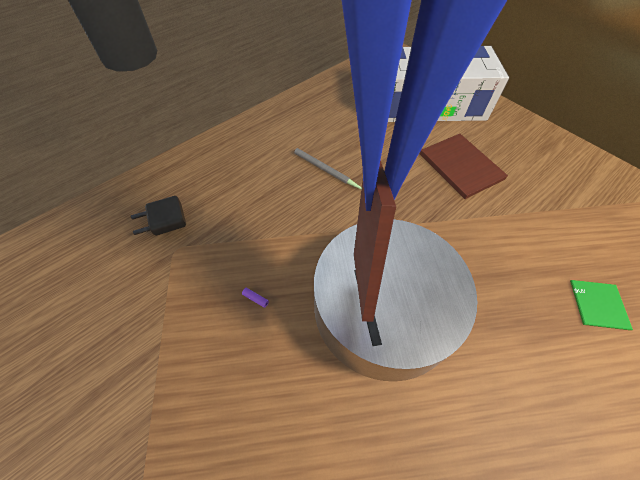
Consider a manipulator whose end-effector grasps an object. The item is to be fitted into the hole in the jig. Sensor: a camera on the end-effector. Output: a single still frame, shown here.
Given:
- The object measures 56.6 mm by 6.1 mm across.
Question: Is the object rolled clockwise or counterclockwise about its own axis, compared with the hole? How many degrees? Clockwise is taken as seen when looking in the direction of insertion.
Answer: Clockwise, 9 degrees
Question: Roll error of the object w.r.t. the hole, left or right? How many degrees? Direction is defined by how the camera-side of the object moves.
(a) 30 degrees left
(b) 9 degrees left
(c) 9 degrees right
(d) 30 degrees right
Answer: b
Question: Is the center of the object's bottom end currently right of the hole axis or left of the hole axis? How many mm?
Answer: Left, 6.8 mm
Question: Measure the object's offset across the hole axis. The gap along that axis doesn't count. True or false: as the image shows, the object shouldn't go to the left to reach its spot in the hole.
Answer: True
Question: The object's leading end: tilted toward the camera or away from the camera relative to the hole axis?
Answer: Toward
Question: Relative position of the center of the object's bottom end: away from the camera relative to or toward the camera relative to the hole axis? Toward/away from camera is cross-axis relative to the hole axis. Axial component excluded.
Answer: Toward
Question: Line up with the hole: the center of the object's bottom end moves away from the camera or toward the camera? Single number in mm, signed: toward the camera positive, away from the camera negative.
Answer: -3.3
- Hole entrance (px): (367, 305)
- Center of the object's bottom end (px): (362, 284)
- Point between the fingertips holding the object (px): (375, 200)
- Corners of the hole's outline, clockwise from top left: (354, 270), (362, 268), (382, 344), (372, 346)
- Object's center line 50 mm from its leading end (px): (372, 217)
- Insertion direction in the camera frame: [0.00, 0.54, 0.84]
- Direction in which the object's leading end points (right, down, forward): [-0.03, 0.79, 0.61]
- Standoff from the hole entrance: 35.8 mm
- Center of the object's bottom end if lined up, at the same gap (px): (374, 283)
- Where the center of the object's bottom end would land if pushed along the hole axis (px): (356, 306)
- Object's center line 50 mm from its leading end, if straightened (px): (373, 241)
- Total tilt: 20 degrees
